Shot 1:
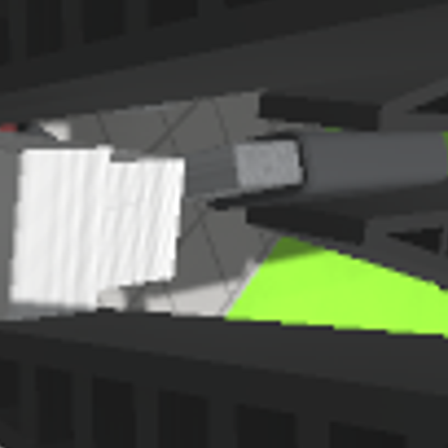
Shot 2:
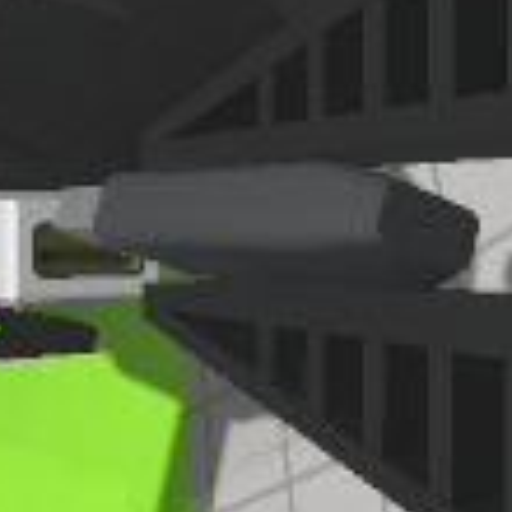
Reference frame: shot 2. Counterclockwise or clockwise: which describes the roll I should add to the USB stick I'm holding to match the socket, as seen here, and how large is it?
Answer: Counterclockwise, 18°.
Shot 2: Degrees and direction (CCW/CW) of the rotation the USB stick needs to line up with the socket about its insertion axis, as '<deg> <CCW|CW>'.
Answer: 18 CCW
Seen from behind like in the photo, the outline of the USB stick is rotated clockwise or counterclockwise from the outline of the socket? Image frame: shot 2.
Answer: clockwise
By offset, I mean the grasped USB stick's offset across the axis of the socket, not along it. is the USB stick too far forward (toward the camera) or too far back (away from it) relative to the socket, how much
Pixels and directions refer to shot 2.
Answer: too far forward, 2.7 mm
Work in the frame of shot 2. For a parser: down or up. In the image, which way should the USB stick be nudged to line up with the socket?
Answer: down
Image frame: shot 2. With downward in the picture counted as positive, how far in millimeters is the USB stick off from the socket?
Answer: -2.7 mm
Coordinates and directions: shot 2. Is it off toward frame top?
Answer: Yes
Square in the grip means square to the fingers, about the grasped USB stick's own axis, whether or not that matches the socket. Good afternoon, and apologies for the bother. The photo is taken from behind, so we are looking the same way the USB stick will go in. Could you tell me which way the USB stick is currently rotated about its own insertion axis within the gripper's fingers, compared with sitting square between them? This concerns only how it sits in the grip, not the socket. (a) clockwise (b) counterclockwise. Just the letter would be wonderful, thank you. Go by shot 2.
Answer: a
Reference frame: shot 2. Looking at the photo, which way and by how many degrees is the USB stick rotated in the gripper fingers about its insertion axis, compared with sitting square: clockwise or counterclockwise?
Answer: clockwise, 18°
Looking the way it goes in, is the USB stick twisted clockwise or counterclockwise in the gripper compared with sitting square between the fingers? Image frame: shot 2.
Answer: It's twisted clockwise in the gripper.
